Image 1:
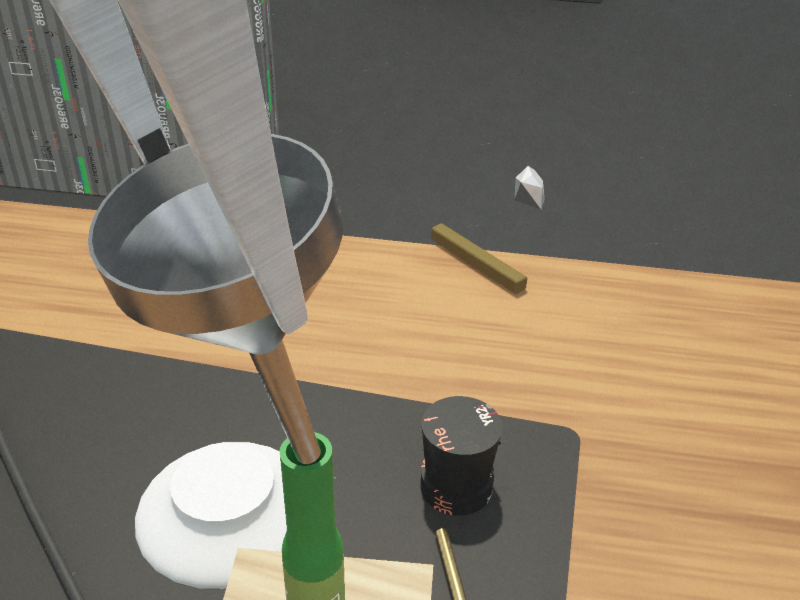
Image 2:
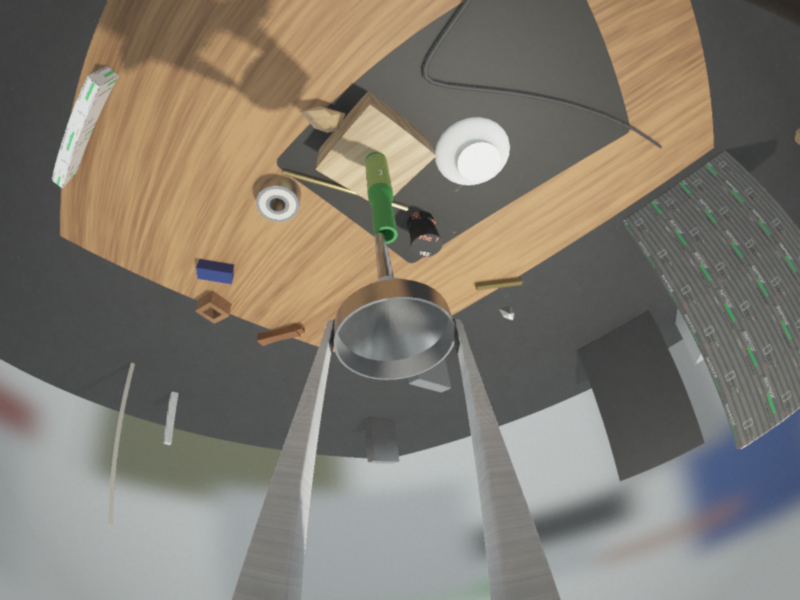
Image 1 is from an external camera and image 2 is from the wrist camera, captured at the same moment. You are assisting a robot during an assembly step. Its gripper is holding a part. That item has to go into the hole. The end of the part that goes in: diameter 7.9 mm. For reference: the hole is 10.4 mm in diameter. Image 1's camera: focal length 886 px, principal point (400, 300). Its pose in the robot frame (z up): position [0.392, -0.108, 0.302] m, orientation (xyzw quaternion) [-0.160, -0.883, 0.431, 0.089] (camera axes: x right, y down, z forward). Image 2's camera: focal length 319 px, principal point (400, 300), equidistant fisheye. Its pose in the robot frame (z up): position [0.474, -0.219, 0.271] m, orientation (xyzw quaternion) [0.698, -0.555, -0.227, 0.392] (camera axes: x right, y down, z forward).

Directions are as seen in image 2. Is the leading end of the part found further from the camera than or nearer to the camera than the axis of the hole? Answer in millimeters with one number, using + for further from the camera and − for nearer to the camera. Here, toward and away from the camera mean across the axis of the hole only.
-1.6
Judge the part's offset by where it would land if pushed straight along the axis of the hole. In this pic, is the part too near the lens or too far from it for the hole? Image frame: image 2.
Too near
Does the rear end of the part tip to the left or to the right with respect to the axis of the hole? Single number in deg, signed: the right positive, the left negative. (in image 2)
1
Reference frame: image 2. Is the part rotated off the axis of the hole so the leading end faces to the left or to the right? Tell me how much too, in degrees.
Left, 1 degree
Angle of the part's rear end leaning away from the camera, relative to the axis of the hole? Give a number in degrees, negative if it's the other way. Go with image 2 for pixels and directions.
-12
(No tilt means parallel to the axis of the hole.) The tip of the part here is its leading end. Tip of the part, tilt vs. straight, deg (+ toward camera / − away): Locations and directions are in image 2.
-12°
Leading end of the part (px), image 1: (308, 453)
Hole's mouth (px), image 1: (305, 450)
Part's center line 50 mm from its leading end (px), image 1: (254, 318)
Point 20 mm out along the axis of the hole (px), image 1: (302, 394)
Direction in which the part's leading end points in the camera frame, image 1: [0.16, 0.70, 0.70]
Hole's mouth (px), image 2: (385, 235)
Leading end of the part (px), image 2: (379, 237)
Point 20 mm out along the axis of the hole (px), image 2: (389, 259)
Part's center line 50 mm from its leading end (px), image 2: (388, 292)
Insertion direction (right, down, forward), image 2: [-0.12, -0.80, 0.59]
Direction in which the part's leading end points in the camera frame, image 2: [-0.12, -0.65, 0.75]
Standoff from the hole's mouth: 3.1 mm
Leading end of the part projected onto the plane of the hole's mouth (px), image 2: (379, 234)
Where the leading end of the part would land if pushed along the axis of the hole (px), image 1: (308, 461)
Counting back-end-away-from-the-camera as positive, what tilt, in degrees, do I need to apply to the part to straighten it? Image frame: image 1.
6 degrees
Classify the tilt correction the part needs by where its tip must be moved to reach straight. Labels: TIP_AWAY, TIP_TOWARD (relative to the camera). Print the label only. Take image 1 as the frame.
TIP_TOWARD
